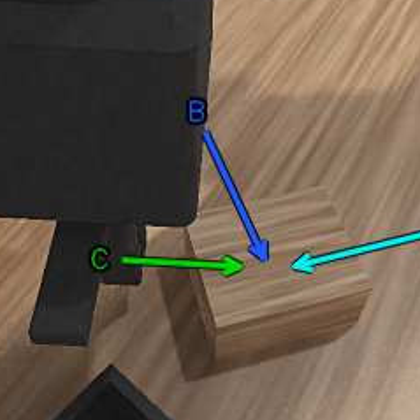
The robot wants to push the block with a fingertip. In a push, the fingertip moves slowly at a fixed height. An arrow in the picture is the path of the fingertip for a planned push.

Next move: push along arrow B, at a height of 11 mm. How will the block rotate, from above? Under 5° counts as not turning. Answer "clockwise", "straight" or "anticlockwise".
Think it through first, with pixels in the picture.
The push goes from (205, 133) to (263, 257).
In the picture, it goes mostly down.
The center of mass is at (271, 270).
The push's line passes through the center of mass.
Pushing down, through the center of mass, slides it with almost no turn.
Answer: straight
